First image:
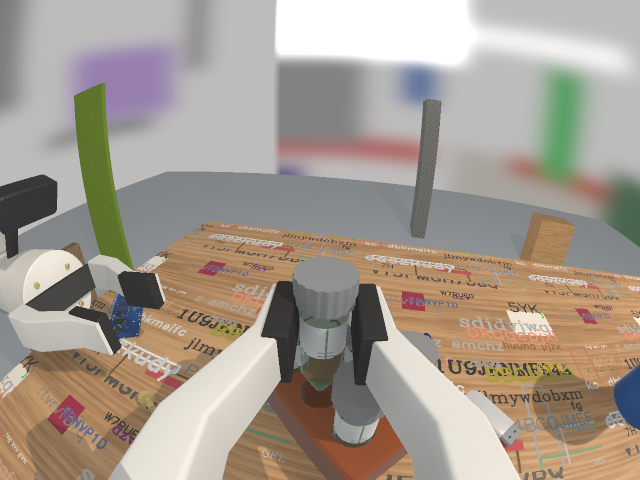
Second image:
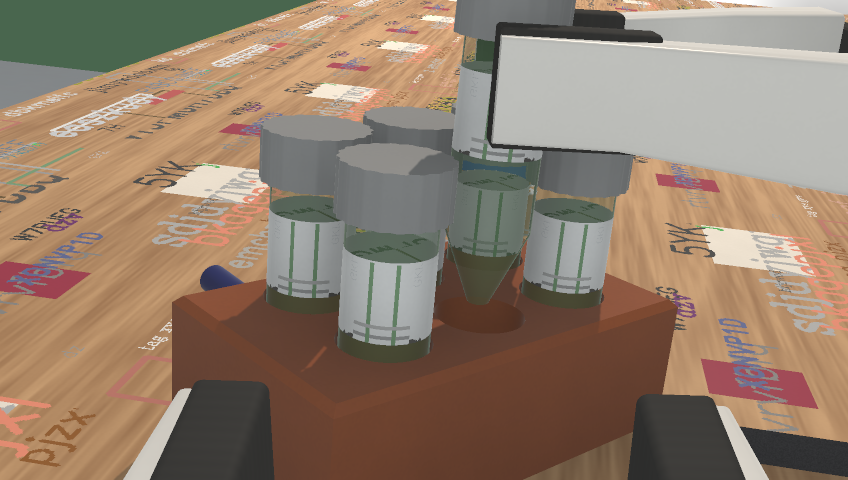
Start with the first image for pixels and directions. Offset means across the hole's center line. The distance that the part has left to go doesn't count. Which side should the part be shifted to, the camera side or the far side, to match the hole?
The camera side, 0.8 mm.
